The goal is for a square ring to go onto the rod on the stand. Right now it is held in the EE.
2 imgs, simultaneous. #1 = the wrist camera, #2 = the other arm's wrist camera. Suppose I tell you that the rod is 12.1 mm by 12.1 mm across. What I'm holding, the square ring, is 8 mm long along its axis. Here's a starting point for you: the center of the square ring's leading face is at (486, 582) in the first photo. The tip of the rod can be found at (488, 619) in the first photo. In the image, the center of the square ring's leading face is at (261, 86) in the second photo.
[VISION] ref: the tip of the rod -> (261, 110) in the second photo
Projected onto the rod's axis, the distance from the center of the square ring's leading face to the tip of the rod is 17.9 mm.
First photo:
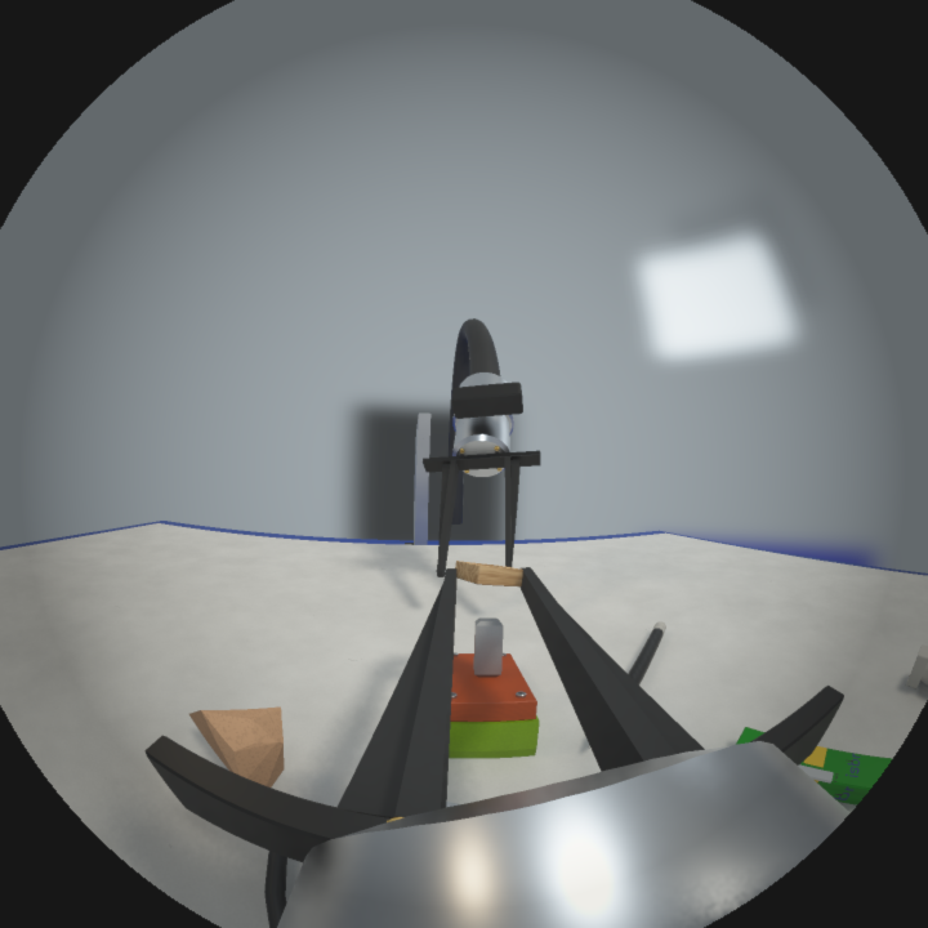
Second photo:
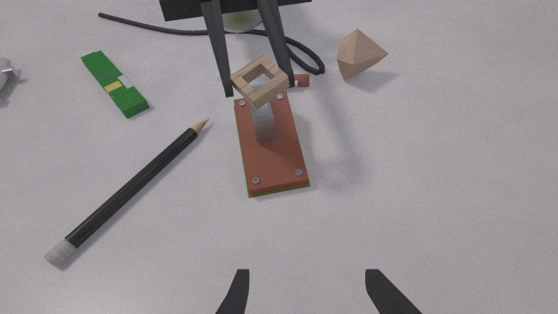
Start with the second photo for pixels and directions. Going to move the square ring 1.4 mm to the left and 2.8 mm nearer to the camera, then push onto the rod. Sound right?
Not yet. Swing the square ring's rear end 7 degrees to the right, pivoting on its leading end. Twist it 27 degrees clockwise, as seen from its rear end. Then make that move, and push it straight on.
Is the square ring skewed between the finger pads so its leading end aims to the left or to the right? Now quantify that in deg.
8 degrees right
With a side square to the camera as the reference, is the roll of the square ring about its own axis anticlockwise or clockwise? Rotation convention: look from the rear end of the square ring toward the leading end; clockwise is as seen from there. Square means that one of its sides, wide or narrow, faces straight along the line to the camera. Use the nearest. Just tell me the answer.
Anticlockwise
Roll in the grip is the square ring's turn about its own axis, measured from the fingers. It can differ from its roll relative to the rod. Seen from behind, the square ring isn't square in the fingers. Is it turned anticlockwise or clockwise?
anticlockwise
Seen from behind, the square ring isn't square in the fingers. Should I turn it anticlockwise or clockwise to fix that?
clockwise
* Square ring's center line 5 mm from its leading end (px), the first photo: (488, 571)
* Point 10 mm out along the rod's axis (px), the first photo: (489, 598)
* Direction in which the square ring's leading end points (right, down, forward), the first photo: [-0.14, 0.96, -0.25]
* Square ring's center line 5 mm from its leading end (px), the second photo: (259, 80)
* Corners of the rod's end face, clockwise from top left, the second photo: (253, 105), (267, 103), (269, 114), (255, 116)
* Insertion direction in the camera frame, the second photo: [0.03, 0.47, 0.88]
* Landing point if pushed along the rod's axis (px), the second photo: (263, 105)
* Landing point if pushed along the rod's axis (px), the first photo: (485, 620)
